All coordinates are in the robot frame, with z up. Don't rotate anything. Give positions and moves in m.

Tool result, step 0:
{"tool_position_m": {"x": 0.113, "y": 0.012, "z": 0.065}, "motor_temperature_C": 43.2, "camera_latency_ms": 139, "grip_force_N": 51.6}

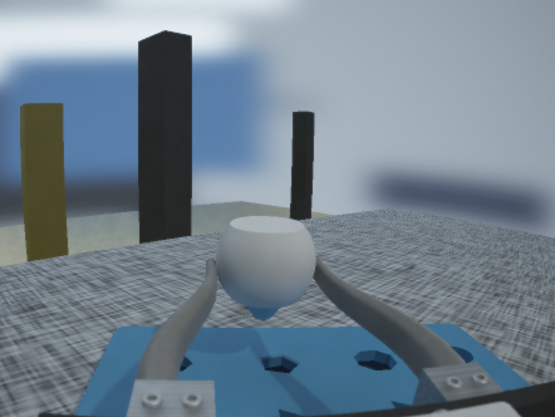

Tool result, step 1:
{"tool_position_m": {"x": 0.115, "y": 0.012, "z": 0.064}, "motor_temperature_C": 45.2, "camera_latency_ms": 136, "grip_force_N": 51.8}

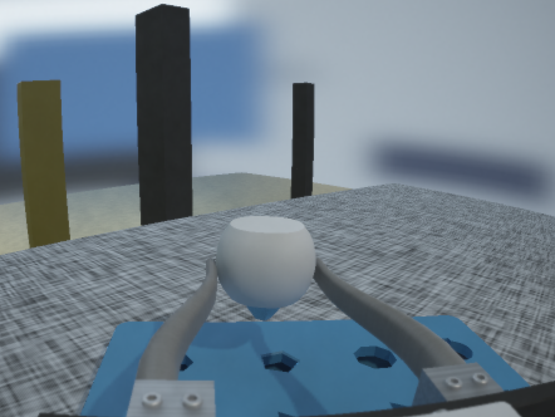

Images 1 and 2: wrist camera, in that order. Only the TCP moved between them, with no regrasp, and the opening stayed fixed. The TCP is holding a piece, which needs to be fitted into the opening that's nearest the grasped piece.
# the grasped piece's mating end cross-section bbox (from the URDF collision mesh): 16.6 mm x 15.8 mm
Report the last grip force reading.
51.8 N

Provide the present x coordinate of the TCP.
0.115 m

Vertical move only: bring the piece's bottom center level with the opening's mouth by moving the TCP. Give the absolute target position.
{"x": 0.115, "y": 0.012, "z": 0.040}
